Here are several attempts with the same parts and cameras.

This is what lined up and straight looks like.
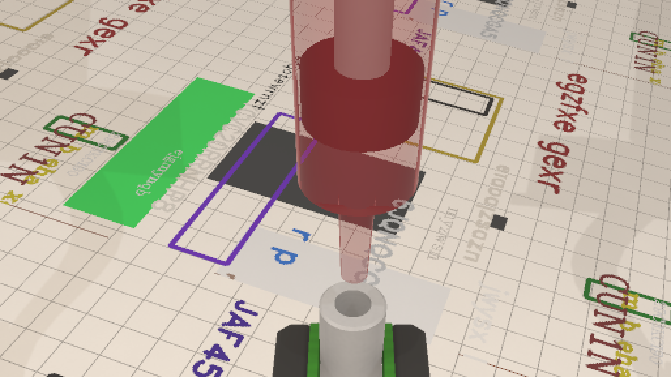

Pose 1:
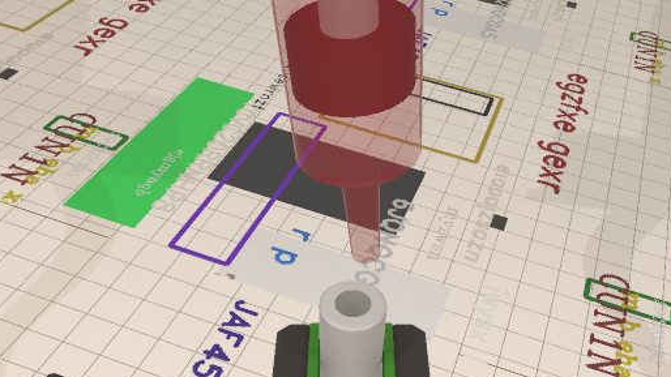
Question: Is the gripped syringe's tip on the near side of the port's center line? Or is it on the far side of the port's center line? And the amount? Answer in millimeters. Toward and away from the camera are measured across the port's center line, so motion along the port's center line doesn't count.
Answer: near side, 1 mm
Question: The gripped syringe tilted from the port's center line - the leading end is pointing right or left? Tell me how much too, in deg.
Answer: right, 5°
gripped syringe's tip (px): (365, 253)
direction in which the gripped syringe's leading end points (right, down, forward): [0.07, 0.62, 0.78]
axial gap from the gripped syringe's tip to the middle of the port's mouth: 11 mm

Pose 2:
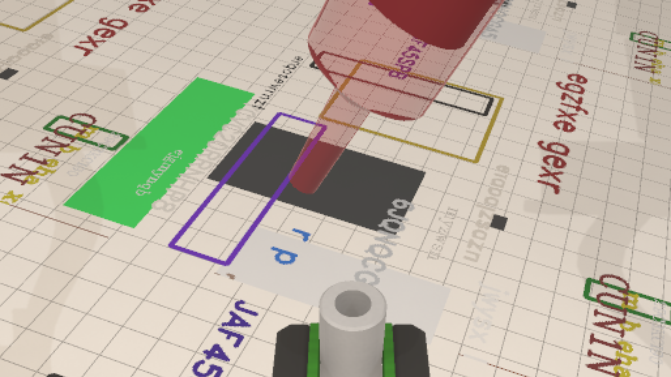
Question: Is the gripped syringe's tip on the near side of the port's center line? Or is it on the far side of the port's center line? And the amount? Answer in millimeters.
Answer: far side, 1 mm
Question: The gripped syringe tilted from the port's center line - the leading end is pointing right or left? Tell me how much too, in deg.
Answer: left, 27°
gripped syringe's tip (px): (302, 182)
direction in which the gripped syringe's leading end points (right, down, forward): [-0.48, 0.53, 0.70]
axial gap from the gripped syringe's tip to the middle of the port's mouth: 21 mm

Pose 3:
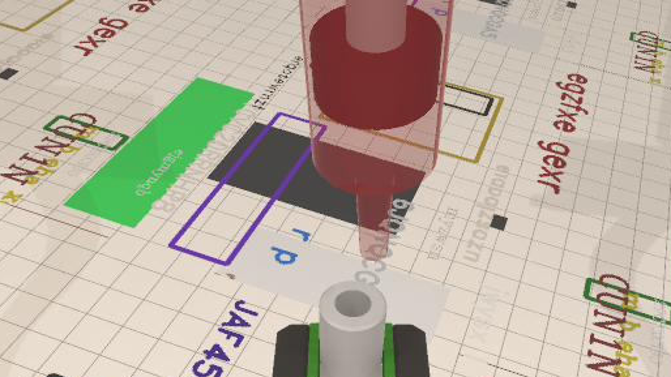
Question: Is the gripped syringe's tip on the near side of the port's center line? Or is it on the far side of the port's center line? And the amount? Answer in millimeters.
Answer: far side, 1 mm
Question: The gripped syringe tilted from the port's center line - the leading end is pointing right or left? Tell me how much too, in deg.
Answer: right, 2°
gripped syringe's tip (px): (373, 250)
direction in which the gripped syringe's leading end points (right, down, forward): [0.02, 0.56, 0.83]
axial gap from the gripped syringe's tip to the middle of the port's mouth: 10 mm

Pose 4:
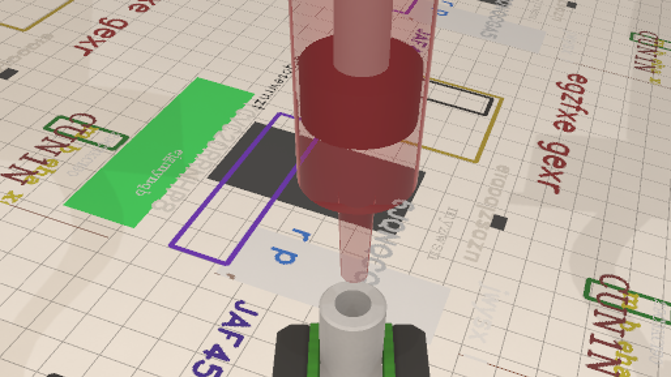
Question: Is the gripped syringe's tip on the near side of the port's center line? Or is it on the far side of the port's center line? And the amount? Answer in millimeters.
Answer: 0 mm
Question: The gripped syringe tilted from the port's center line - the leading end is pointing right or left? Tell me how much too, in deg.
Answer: 0°
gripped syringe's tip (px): (354, 273)
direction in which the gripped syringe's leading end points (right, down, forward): [-0.02, 0.63, 0.78]
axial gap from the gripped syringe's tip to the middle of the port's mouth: 6 mm

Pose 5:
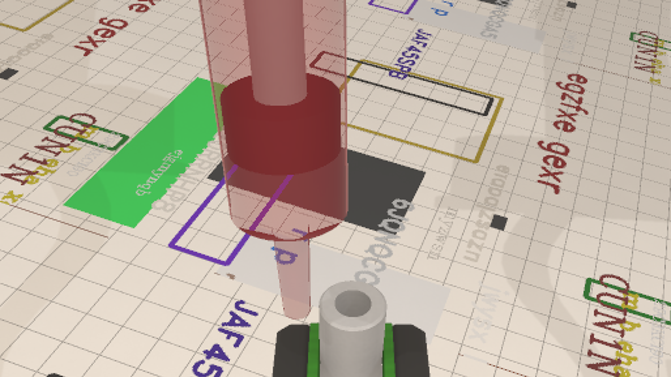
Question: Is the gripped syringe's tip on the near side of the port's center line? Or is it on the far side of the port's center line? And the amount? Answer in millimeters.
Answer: near side, 4 mm
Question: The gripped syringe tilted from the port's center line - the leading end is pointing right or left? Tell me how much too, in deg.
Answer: right, 1°
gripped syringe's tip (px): (297, 310)
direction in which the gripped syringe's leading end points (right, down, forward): [0.00, 0.72, 0.69]
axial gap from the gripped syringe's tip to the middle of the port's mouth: 2 mm

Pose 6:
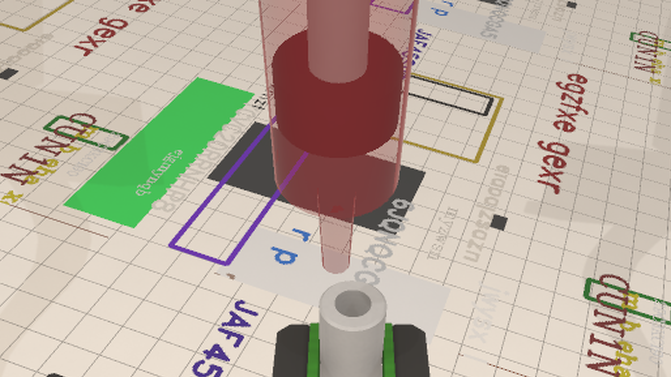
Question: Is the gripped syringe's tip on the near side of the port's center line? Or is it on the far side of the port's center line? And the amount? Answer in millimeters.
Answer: 0 mm
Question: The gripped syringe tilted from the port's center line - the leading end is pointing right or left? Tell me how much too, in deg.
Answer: 0°
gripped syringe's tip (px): (335, 263)
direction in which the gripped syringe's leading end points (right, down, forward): [-0.03, 0.53, 0.85]
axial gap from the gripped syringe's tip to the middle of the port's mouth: 8 mm

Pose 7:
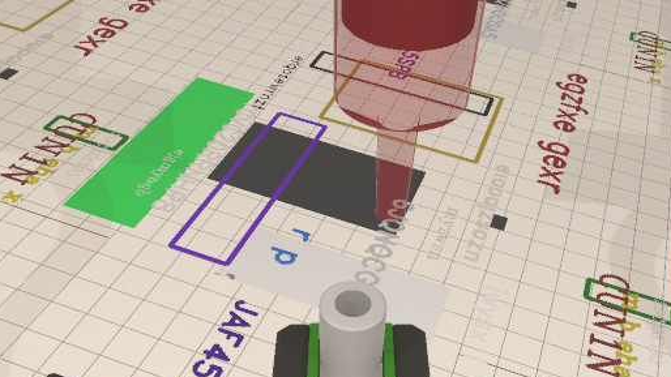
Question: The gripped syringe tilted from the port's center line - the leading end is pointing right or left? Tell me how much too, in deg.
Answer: 0°
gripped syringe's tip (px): (390, 212)
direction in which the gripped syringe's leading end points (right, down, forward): [-0.02, 0.62, 0.79]
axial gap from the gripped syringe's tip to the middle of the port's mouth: 17 mm
